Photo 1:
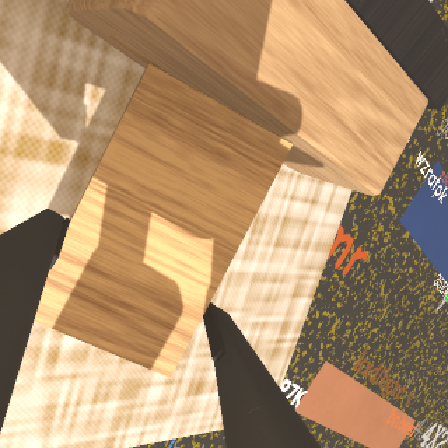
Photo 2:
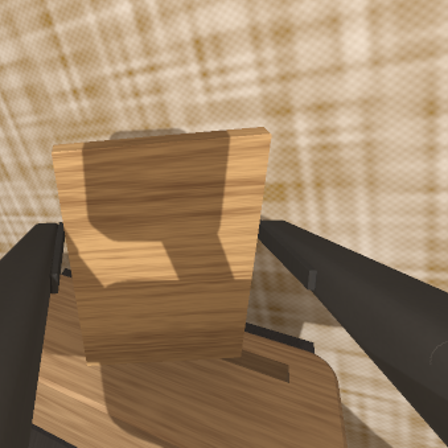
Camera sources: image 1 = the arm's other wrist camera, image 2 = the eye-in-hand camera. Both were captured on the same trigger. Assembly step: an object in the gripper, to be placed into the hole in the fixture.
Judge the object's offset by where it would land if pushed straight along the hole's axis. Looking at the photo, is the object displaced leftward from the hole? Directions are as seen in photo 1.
No
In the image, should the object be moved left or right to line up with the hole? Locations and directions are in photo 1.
Left
